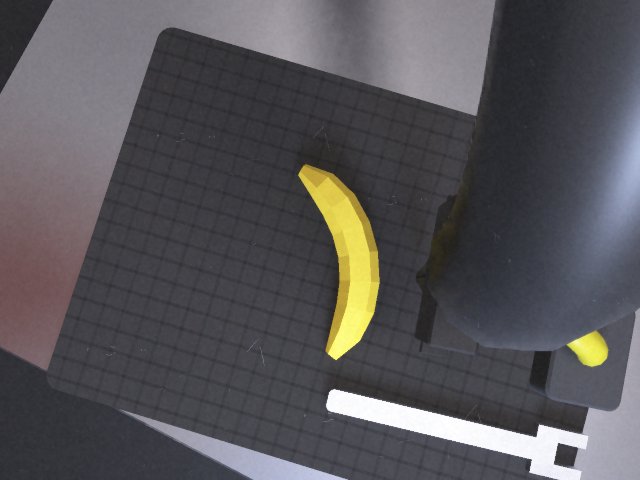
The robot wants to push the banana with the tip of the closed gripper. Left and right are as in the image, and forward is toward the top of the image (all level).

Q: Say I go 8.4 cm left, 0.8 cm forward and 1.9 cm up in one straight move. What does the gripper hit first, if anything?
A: The banana
